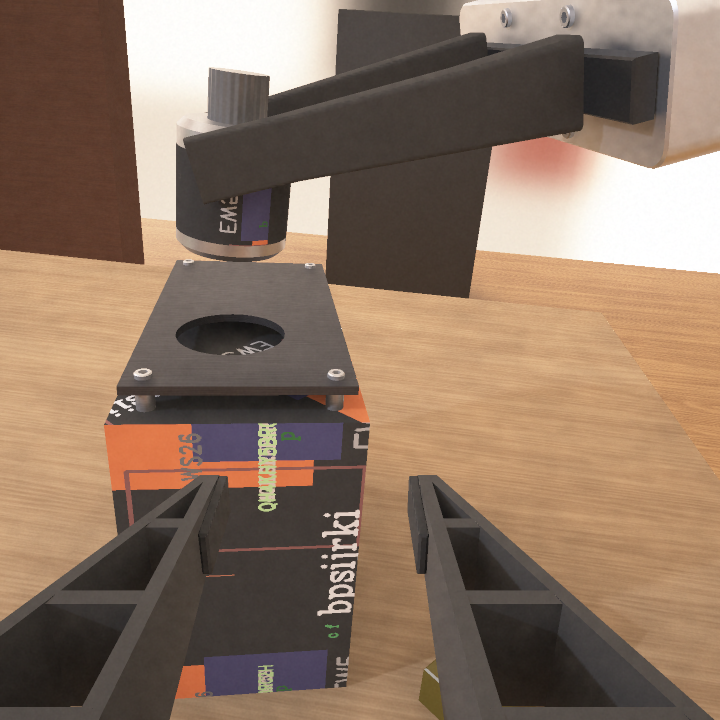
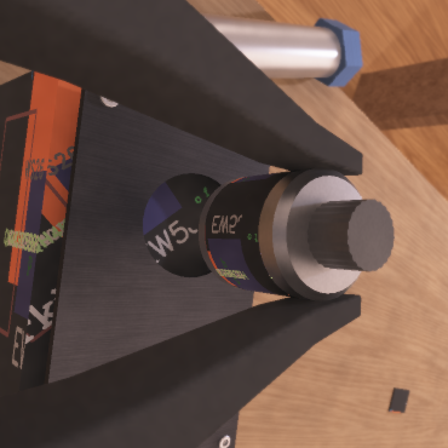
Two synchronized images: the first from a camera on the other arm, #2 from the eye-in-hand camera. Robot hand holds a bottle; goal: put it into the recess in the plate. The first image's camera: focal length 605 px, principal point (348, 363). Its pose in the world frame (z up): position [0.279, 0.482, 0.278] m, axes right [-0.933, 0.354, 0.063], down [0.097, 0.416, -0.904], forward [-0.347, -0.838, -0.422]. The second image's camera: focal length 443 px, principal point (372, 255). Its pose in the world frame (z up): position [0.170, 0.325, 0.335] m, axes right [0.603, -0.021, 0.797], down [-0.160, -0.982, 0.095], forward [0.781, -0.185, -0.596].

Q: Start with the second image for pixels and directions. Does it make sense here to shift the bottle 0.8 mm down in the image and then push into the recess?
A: Not yet. That move goes the wrong way. Tilt the bottle's tail end 3° down in the image and 4° away from the camera, pivoting on its leading end. Move the bottle 0.8 mm up in the image. Then slide it straight in.

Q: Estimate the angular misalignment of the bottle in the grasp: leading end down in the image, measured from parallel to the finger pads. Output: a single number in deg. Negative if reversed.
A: 0

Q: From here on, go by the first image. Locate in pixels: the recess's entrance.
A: (231, 333)

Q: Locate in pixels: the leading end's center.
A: (231, 246)

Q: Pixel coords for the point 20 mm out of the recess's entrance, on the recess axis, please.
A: (229, 270)

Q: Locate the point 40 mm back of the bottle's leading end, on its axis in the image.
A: (238, 97)

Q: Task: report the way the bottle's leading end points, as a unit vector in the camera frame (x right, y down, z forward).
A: [-0.13, 0.88, 0.46]

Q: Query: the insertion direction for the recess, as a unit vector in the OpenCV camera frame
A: [-0.06, 0.90, 0.42]

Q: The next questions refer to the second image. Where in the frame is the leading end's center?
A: (246, 233)

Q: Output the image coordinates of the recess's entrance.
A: (195, 226)

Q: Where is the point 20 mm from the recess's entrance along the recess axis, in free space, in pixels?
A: (233, 229)

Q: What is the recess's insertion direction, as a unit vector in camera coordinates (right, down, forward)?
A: [-0.80, -0.10, 0.60]

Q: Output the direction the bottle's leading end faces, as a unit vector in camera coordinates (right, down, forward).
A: [-0.76, -0.04, 0.65]

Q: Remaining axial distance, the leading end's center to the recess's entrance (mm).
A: 26.9 mm

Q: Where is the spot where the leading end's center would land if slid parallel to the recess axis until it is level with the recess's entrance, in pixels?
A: (193, 228)

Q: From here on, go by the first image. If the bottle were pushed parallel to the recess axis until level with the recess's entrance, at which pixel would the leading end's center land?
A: (232, 332)

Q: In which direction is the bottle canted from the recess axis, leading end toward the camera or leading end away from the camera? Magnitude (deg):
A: away, 3°

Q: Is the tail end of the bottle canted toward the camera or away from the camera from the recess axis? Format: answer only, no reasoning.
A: toward
